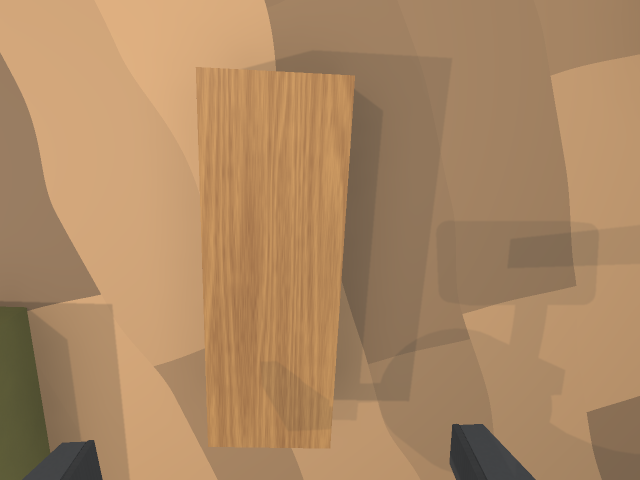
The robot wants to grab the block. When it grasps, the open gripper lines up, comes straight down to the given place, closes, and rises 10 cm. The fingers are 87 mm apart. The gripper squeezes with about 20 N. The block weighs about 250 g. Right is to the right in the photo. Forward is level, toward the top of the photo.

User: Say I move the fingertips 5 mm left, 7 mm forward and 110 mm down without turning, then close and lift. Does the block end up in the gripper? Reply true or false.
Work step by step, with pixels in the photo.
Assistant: Open fingertips: (190, 272) and (369, 265)
Their height above the table: 17 mm
Way in: clear.
The fingers overlap it by 24 mm from their tips.
Width at the pads: 60 mm
Once gripped, the pads press on it head-on.
Weight: about 250 g
Center of mass: (275, 268), 2 mm horizontally from the middle of where it's gripped
The pads can hold that.
Answer: true
